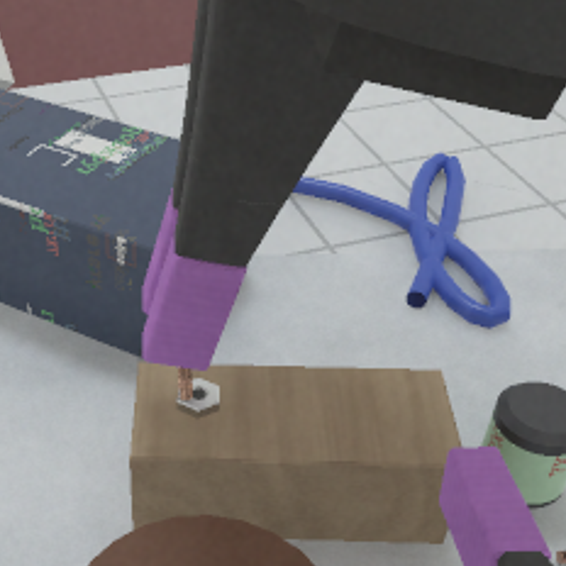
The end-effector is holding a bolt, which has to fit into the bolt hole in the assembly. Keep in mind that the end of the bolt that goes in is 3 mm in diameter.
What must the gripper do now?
Swing the bolt's top 2.6 degrees to the right, pivoting on its bottom. Shift the bolt 3 mm to the right and 1 mm away from the viewer. Then slide it straight in.
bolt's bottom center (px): (185, 396)
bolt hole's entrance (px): (198, 392)
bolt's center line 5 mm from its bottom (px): (185, 378)
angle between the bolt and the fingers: 17.2 degrees
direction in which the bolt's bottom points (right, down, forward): [0.05, 0.75, 0.66]
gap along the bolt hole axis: 0 mm
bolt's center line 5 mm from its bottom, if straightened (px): (186, 379)
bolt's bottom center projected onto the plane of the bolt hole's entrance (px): (185, 397)
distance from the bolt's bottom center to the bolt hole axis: 3 mm
